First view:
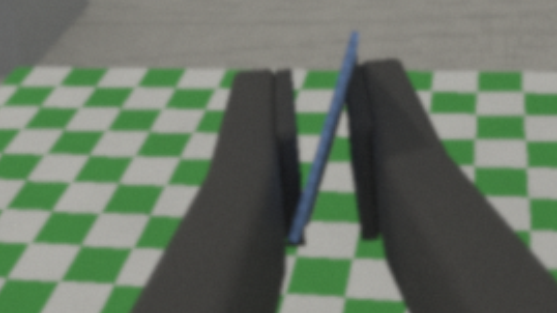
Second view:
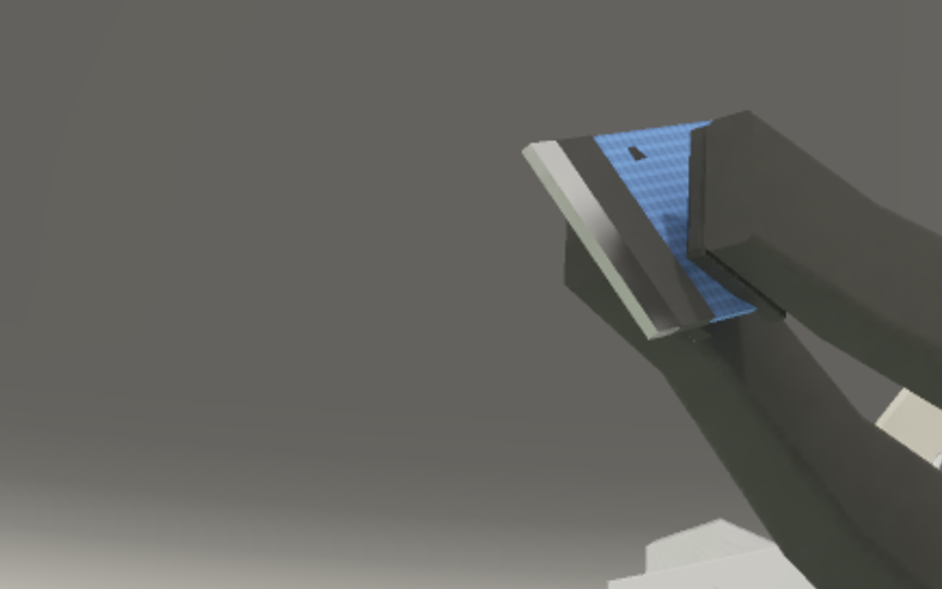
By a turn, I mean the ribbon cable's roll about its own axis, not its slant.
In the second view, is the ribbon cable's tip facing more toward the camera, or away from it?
toward

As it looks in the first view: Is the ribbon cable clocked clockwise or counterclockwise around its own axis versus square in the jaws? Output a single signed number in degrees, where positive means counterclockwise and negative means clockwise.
-23

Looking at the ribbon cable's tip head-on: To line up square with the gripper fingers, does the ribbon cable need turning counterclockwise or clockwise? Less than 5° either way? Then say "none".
clockwise

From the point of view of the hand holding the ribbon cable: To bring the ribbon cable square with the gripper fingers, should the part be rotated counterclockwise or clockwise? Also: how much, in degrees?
counterclockwise, 23°

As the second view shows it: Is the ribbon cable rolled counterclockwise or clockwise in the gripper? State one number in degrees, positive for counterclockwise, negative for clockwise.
23
